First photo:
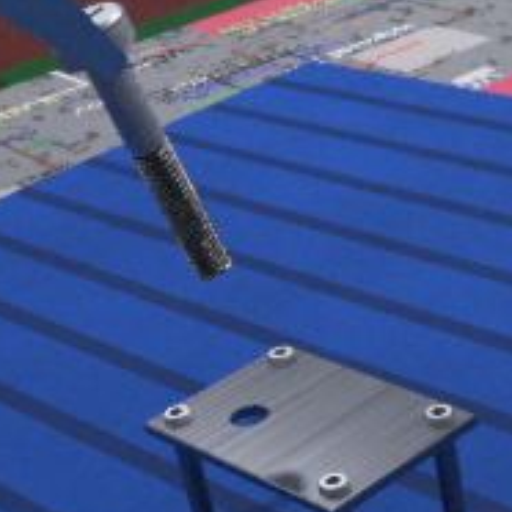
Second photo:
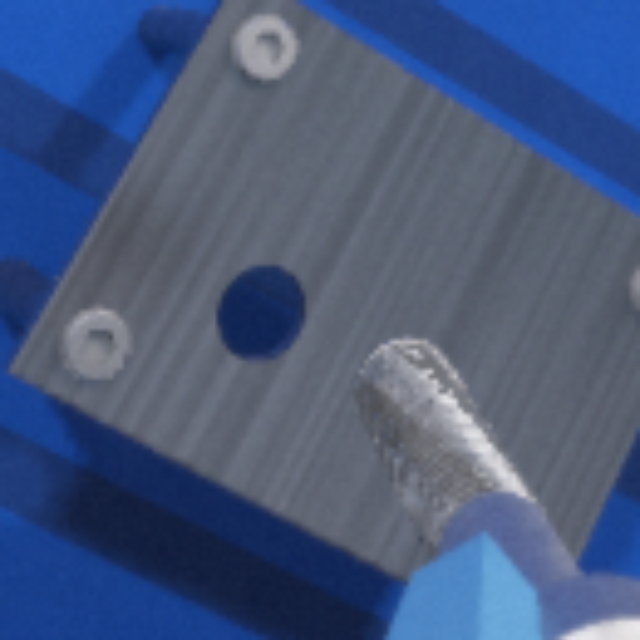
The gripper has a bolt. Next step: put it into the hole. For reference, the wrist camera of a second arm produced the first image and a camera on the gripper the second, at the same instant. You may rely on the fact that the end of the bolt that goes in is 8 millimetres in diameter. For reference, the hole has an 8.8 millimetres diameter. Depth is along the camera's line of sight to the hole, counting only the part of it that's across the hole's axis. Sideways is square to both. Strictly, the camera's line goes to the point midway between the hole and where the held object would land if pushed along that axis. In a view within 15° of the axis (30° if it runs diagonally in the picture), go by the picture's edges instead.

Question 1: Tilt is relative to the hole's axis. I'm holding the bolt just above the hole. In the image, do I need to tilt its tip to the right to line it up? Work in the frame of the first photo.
No
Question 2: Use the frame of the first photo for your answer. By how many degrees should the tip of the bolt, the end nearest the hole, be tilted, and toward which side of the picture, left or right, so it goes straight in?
13° to the left
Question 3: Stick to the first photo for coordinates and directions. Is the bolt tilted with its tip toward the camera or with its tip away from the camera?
It's tilted 3° with its tip away from the camera.
